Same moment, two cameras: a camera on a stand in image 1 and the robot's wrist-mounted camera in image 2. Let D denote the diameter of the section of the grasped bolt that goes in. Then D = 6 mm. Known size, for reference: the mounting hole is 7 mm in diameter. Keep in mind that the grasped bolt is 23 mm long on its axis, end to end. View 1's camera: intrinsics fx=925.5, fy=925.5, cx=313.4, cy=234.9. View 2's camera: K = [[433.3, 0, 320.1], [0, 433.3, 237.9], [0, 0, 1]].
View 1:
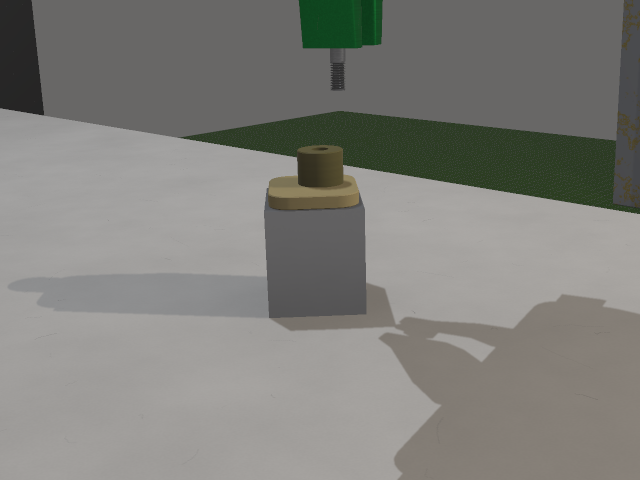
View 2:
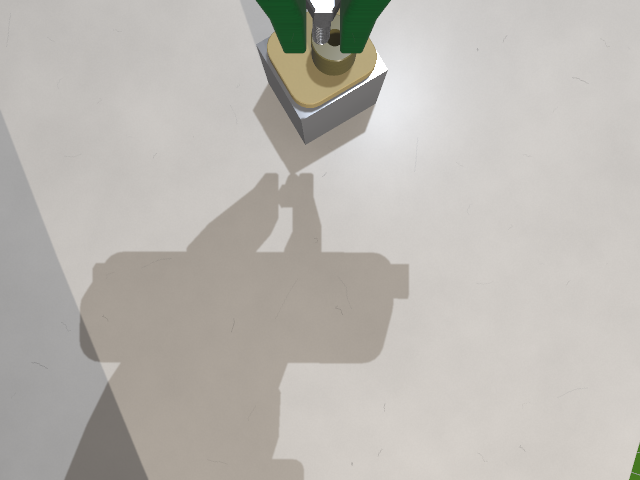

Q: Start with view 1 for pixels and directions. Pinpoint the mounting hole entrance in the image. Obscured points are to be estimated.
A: (319, 149)
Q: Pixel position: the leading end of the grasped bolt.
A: (337, 90)
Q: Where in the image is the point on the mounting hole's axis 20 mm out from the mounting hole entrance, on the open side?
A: (318, 99)
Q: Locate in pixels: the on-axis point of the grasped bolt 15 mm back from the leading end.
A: (337, 50)
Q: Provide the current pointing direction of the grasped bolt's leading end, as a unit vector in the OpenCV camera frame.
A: [0.01, 0.97, 0.24]
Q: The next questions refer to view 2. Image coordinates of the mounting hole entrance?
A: (334, 37)
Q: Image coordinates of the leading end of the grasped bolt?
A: (320, 36)
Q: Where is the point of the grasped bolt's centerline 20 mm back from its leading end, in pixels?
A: (323, 2)
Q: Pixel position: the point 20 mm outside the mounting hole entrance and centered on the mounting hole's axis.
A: (336, 8)
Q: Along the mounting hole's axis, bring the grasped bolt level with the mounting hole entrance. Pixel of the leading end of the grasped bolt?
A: (321, 67)
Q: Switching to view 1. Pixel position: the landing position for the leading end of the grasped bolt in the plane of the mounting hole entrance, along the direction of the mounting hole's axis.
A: (339, 153)
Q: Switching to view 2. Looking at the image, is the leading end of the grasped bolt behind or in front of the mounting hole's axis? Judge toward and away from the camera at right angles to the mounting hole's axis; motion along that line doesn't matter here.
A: in front
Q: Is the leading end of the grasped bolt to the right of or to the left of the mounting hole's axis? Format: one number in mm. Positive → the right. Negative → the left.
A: -5.0
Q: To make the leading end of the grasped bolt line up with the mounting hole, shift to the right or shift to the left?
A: right
